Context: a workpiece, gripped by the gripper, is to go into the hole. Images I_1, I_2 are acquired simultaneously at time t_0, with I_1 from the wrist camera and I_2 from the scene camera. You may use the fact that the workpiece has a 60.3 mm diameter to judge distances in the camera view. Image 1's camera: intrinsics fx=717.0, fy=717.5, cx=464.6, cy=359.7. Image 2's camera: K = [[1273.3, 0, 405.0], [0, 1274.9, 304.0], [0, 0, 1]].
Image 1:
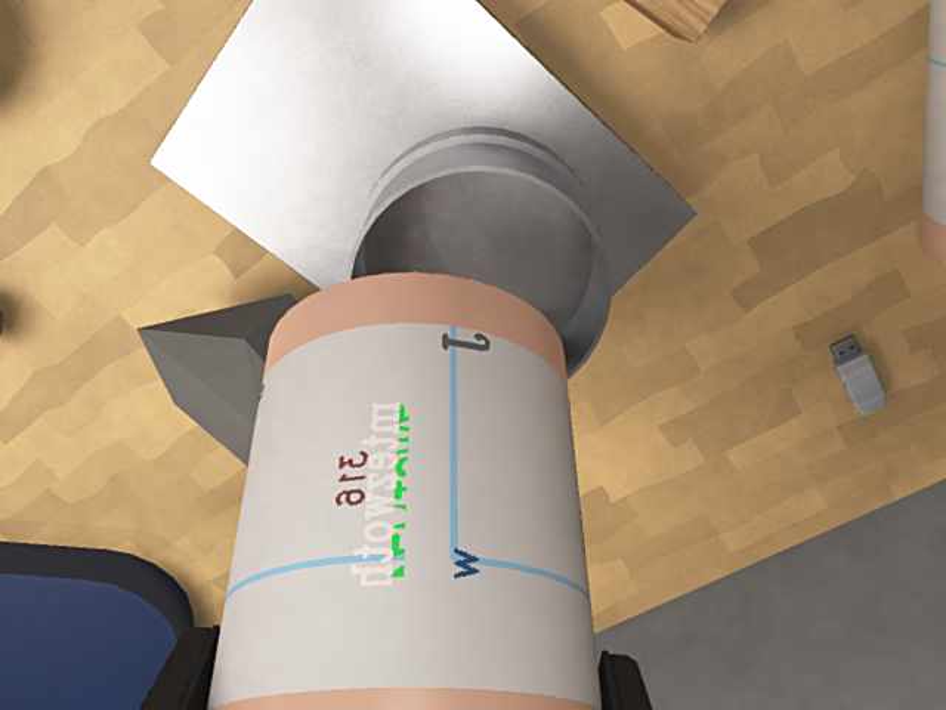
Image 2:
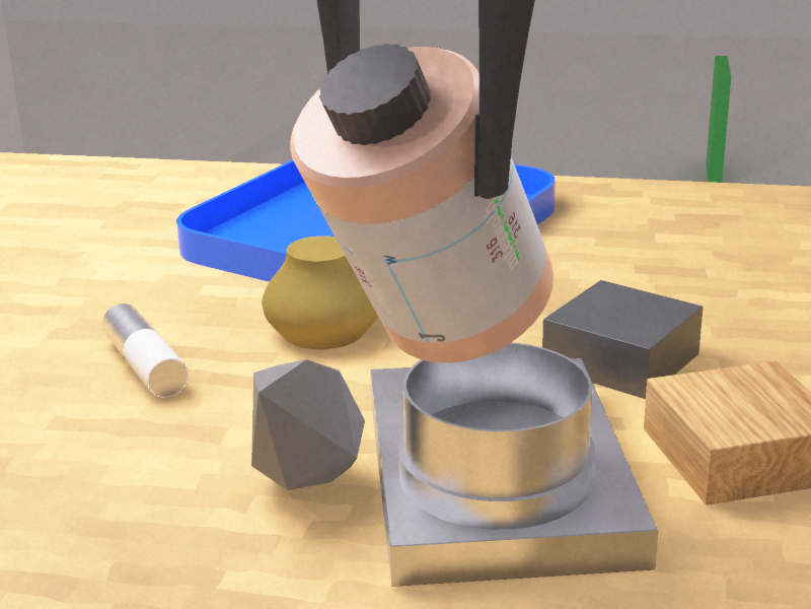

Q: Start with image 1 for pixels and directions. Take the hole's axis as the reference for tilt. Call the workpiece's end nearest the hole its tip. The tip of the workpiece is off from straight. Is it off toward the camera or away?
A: toward
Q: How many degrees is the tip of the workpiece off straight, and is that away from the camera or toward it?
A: 28°, toward the camera
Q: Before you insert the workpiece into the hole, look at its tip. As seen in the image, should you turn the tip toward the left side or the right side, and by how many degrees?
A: The right side, 4 degrees
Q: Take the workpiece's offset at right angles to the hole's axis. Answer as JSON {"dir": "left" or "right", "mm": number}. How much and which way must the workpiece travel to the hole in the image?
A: {"dir": "right", "mm": 12.3}
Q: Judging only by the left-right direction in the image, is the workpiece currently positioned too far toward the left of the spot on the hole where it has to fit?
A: Yes
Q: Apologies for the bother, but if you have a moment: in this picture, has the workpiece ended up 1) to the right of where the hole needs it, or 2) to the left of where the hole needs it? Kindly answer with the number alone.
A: 2
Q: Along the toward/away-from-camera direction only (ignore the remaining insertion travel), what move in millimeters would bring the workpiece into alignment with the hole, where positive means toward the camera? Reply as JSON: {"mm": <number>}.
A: {"mm": 2.1}
